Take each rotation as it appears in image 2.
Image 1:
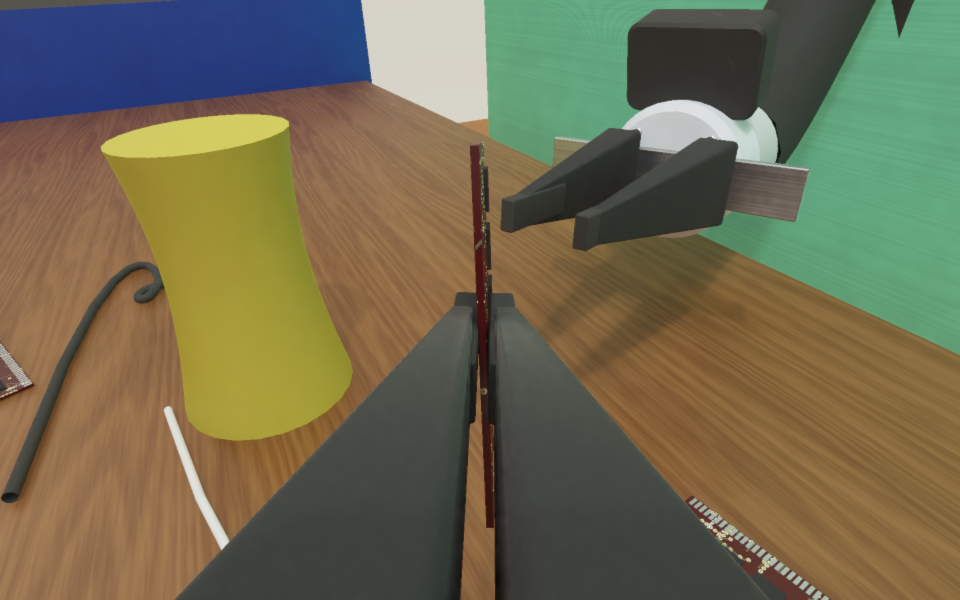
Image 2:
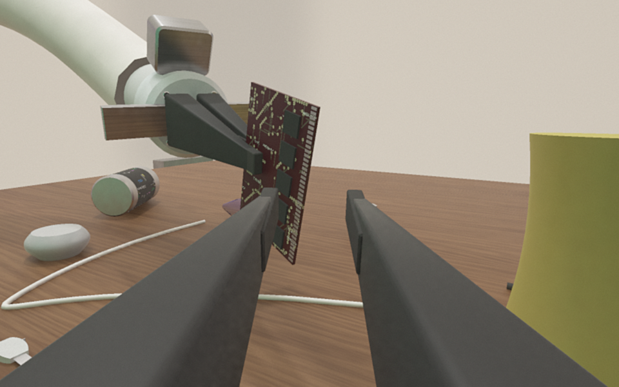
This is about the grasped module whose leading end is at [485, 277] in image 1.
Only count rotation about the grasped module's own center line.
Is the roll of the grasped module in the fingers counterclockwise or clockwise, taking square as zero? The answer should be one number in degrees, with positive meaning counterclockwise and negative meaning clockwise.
-3
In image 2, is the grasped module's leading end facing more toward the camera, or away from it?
toward
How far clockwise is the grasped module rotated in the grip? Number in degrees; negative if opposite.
3
